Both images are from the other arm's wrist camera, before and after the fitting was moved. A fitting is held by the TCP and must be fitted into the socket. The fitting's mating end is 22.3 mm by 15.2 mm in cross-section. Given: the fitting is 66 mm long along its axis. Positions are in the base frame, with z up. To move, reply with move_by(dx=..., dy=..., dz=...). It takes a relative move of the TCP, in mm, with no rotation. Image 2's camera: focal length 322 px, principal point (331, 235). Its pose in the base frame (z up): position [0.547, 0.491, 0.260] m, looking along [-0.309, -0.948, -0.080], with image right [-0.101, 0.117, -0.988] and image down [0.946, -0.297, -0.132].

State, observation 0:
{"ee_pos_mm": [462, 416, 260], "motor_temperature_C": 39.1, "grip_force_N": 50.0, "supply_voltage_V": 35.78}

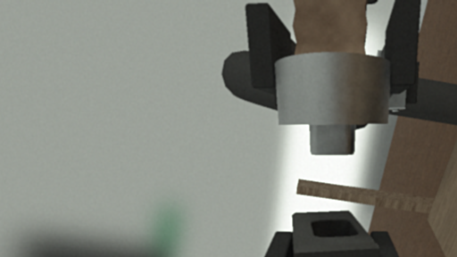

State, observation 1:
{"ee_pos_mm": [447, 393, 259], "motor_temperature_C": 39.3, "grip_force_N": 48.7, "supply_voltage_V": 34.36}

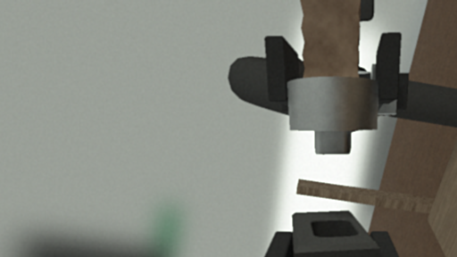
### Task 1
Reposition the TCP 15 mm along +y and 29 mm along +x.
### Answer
move_by(dx=29, dy=15, dz=0)
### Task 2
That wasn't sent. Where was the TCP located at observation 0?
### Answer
[462, 416, 260]
